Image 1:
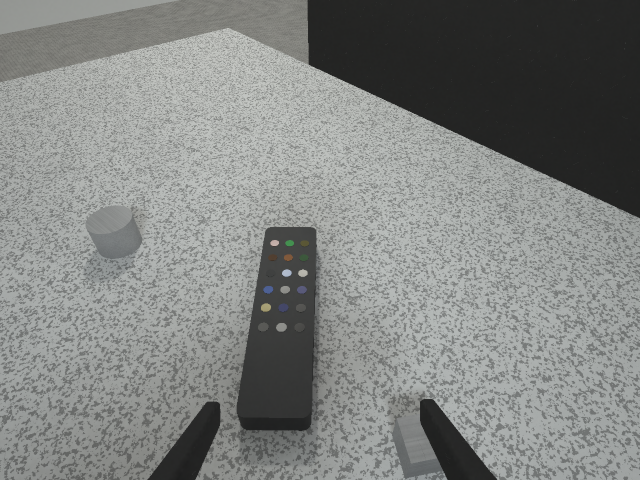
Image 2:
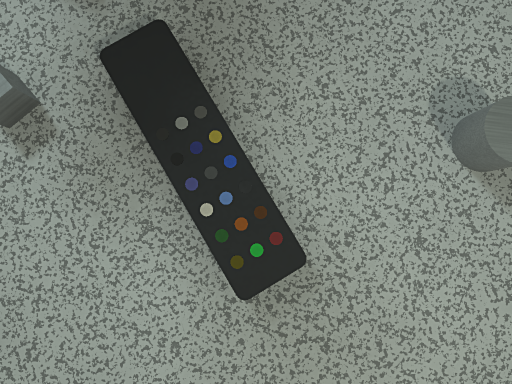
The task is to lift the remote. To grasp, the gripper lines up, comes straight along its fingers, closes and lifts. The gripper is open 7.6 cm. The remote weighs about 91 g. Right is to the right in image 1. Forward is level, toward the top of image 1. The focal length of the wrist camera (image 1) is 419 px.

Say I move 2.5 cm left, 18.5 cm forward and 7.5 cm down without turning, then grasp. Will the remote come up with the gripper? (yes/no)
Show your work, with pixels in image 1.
Open fingertips: (244, 232) and (336, 232)
Their height above the table: 1.5 cm
Way in: clear.
The fingers overlap it by 0.8 cm from their tips.
Width at the pads: 4.1 cm
Once gripped, the pads press on it head-on.
Weight: about 91 g
Center of mass: (284, 310)
The pads can hold that.
Answer: yes

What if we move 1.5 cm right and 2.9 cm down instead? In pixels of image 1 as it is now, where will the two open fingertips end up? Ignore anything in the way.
(265, 443) and (442, 441)

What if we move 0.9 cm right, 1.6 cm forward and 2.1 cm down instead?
(255, 399) and (427, 397)
